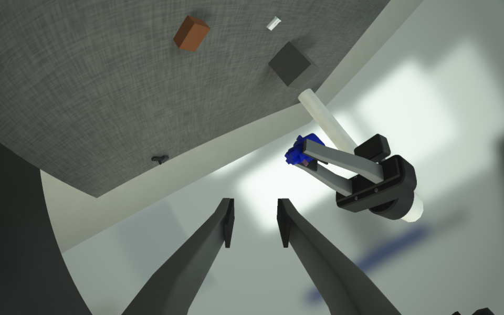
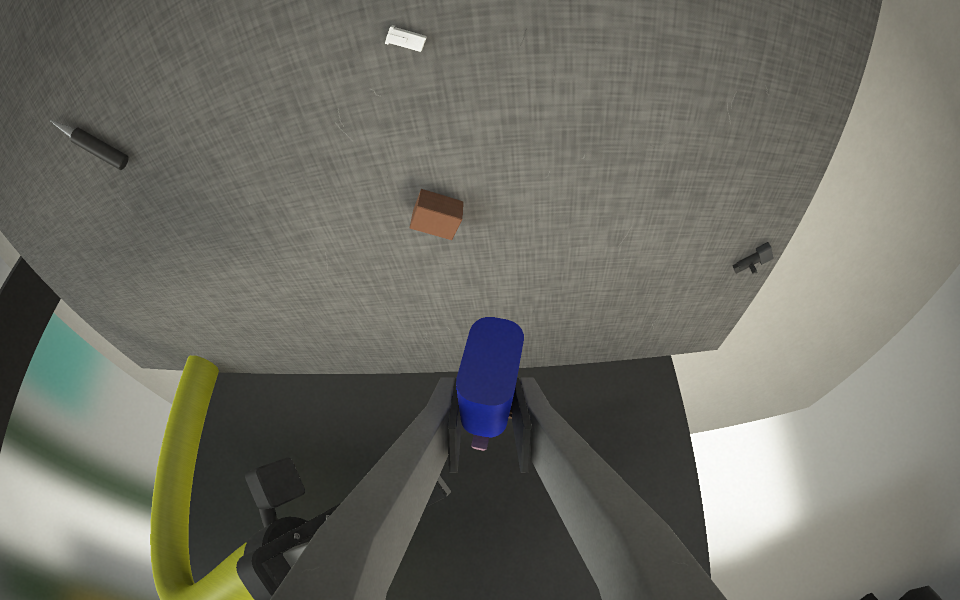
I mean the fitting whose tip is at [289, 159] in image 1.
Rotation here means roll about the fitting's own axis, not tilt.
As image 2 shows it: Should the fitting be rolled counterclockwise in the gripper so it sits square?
yes
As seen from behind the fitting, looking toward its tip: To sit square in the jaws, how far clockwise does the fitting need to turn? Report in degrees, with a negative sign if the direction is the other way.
-12
